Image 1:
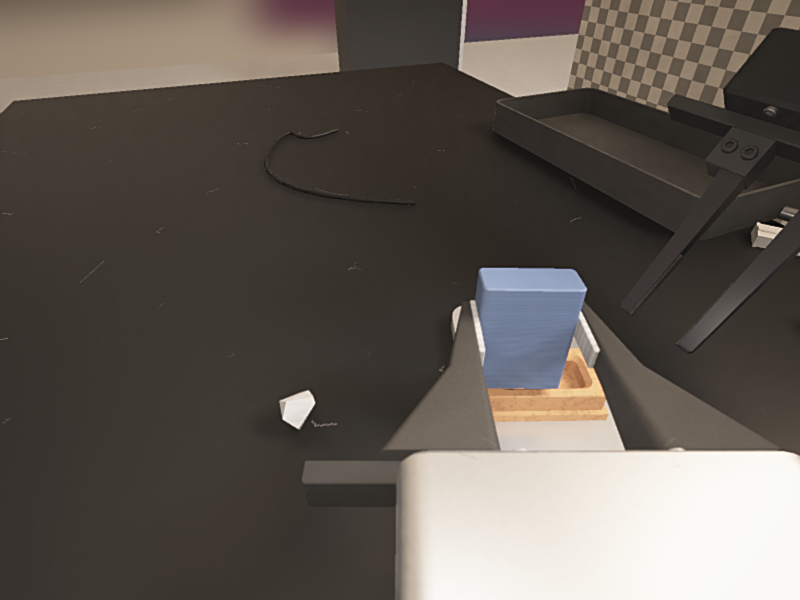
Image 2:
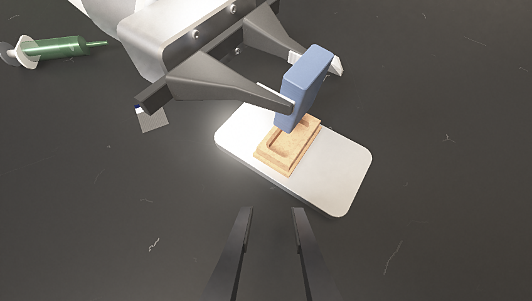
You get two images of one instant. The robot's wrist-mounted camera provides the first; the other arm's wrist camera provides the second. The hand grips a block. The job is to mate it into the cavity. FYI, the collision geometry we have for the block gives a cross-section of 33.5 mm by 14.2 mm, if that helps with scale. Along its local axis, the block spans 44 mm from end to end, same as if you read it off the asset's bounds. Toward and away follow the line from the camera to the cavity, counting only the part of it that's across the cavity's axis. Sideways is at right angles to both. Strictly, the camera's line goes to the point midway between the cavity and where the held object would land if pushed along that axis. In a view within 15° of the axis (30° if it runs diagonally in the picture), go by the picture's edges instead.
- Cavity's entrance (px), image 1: (540, 370)
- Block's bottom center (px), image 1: (511, 376)
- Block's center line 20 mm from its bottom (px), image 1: (519, 335)
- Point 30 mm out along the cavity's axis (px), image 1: (555, 313)
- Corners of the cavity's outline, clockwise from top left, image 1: (494, 358), (576, 356), (588, 384), (500, 385)
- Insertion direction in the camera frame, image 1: [0.01, 0.78, 0.62]
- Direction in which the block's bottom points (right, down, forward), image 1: [-0.01, 0.83, 0.56]
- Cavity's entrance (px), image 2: (290, 133)
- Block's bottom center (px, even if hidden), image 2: (293, 113)
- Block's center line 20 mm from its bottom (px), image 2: (299, 94)
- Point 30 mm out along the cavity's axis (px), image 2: (296, 103)
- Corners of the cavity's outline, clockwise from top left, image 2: (293, 112), (311, 121), (286, 156), (267, 145)
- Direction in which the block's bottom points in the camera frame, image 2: [-0.09, 0.43, 0.90]
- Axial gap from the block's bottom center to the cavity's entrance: 3.6 mm
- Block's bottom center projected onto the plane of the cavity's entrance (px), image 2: (292, 116)
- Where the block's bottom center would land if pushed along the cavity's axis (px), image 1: (510, 382)
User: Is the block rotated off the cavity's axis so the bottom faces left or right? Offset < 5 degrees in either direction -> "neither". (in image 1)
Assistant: neither
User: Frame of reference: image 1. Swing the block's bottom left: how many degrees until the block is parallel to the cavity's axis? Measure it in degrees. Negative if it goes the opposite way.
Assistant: +1
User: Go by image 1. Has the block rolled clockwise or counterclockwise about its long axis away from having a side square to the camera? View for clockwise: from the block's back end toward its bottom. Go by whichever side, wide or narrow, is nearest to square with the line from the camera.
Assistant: Counterclockwise
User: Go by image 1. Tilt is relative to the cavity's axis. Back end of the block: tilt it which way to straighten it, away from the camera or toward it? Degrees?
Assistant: Toward the camera, 5°
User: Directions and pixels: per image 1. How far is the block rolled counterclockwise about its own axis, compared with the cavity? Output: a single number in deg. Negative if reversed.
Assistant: -1
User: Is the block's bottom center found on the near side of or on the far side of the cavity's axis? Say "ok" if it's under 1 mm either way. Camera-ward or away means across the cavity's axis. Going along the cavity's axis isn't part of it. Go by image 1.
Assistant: Near side
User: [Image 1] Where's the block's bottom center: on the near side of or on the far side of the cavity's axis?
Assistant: Near side
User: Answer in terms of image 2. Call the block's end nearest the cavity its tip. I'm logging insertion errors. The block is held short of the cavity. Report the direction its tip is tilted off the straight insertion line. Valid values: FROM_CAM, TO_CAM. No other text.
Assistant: FROM_CAM
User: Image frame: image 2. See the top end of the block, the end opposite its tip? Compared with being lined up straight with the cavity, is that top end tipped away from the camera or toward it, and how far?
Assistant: Toward the camera, 3 degrees.
